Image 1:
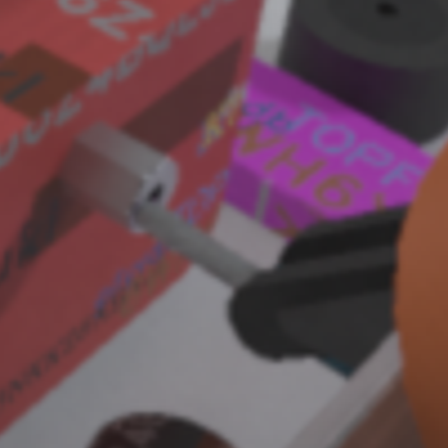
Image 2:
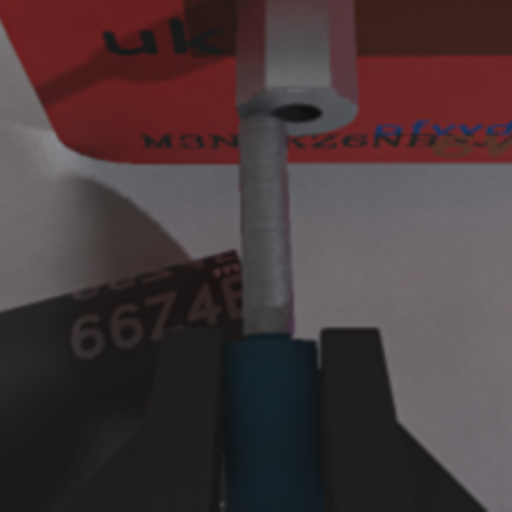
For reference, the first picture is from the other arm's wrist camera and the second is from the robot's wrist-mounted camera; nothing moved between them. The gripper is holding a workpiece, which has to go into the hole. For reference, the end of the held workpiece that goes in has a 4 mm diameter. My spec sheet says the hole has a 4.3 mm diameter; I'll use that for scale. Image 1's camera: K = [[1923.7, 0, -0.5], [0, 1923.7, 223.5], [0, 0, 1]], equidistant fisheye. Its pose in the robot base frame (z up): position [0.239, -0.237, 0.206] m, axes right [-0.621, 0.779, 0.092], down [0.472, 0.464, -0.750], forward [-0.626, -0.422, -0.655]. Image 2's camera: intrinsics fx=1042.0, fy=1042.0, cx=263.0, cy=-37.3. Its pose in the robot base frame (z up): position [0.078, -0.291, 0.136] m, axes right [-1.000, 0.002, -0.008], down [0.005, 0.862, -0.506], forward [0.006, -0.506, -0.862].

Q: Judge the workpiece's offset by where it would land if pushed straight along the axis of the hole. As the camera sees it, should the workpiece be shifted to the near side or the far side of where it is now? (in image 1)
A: the far side
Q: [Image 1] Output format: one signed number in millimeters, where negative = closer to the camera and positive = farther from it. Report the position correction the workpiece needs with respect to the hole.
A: 2.1
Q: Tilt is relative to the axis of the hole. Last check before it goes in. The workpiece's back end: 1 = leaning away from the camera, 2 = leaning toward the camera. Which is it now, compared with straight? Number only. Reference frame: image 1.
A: 1
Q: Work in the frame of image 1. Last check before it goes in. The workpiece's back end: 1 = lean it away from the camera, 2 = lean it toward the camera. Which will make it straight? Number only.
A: 2
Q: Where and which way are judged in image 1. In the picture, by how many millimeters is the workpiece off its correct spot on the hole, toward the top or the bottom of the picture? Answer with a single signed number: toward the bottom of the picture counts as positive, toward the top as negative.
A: +2.2 mm
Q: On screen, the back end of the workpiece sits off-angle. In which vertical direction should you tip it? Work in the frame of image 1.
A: Up
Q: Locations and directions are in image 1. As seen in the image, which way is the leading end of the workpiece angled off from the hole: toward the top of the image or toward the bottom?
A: top
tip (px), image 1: (141, 211)
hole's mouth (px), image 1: (153, 197)
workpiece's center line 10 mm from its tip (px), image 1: (207, 253)
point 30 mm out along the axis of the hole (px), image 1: (357, 313)
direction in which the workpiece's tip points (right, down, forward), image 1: [-0.79, -0.52, 0.33]
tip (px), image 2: (261, 117)
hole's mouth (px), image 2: (297, 113)
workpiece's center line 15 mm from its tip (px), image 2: (268, 302)
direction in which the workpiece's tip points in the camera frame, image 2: [-0.04, -0.91, 0.42]
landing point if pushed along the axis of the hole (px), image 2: (261, 114)
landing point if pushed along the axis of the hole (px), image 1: (139, 209)
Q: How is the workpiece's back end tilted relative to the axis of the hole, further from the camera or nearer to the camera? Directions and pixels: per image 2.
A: further
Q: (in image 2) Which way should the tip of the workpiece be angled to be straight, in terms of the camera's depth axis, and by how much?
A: Away from the camera, 6°
